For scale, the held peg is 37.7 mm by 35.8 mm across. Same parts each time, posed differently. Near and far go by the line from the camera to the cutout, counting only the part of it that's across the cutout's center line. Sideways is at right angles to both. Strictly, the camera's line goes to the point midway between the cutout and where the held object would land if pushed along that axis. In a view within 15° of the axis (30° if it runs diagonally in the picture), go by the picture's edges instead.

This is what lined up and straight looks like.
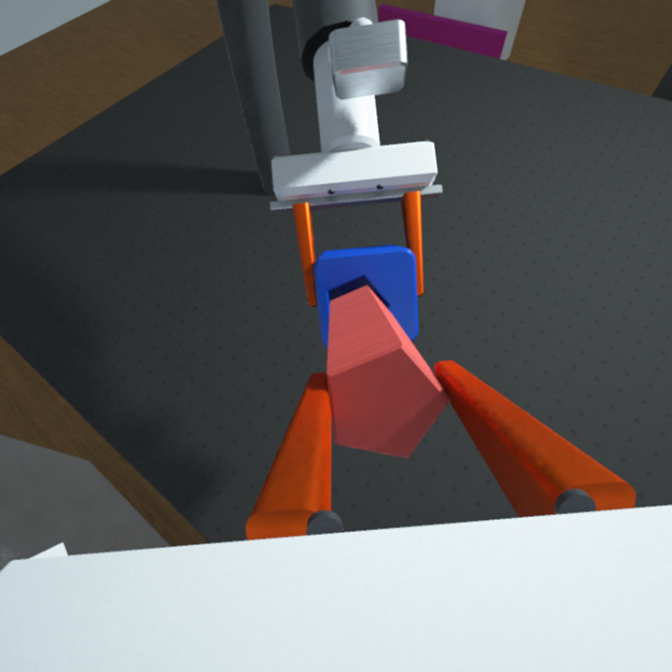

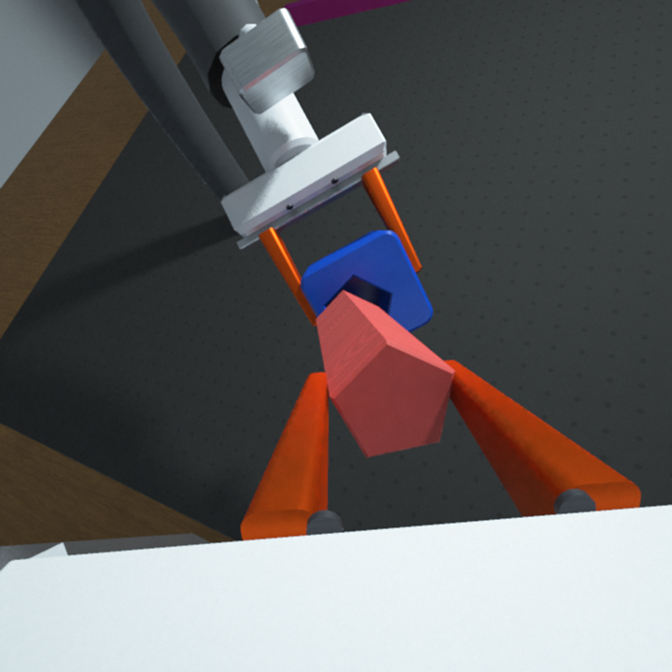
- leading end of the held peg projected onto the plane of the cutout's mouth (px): (347, 318)
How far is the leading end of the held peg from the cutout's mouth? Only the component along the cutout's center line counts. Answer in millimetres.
Can't tell exactly when looking along the axis: roughly 0 to 24 mm. A look from the side would settle it.

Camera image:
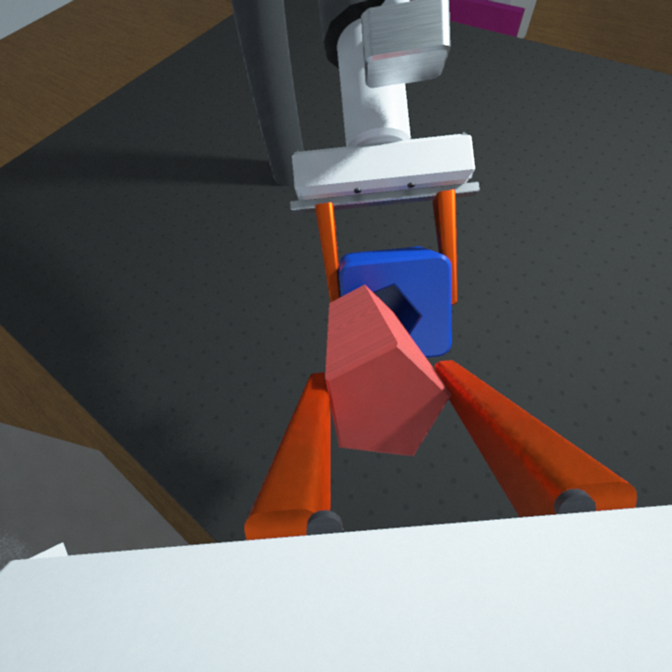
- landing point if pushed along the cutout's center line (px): (358, 314)
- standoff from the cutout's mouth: 5.8 mm

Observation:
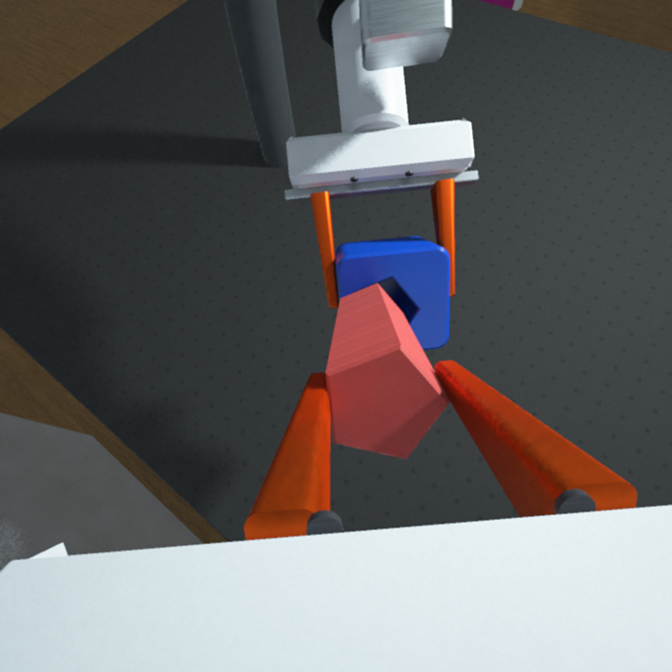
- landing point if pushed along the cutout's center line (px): (368, 312)
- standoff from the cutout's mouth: 4.5 mm

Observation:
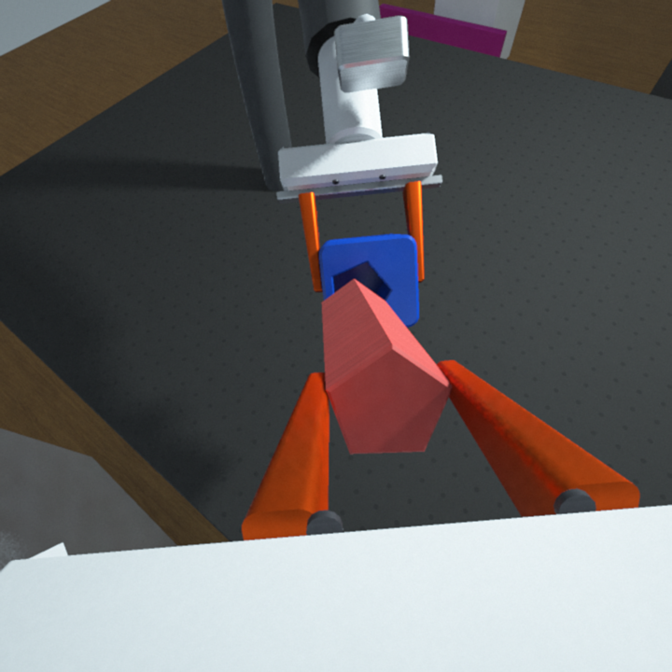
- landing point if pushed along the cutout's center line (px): (350, 299)
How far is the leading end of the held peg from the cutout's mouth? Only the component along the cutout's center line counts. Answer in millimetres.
Can't tell exactly when looking along the axis: roughly 27 to 54 mm. A look from the side would settle it.

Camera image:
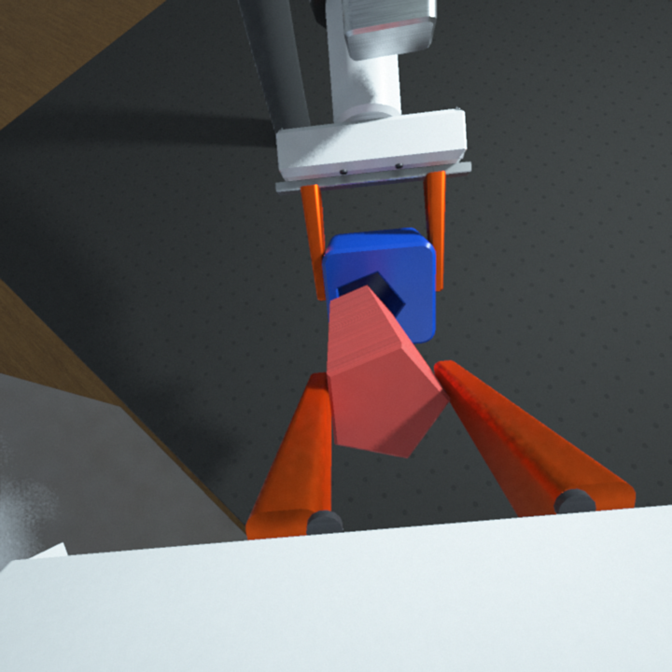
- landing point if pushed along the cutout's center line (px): (358, 311)
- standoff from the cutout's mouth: 9.3 mm
